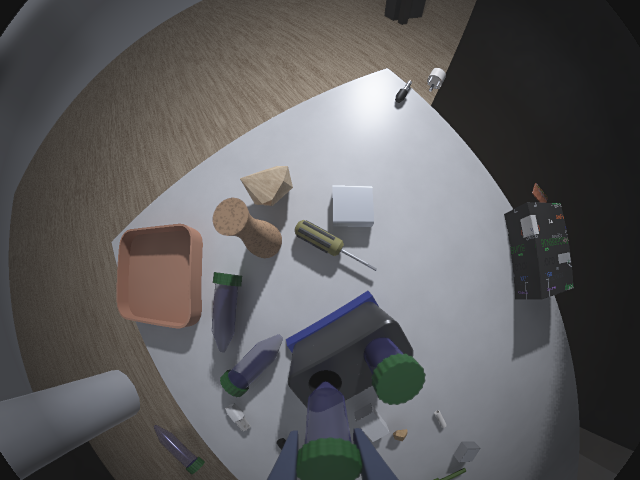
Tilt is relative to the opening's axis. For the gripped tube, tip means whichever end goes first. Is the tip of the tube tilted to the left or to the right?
The tip is tilted to the right.
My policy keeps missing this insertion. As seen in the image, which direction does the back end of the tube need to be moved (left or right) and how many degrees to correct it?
Right, 2 degrees
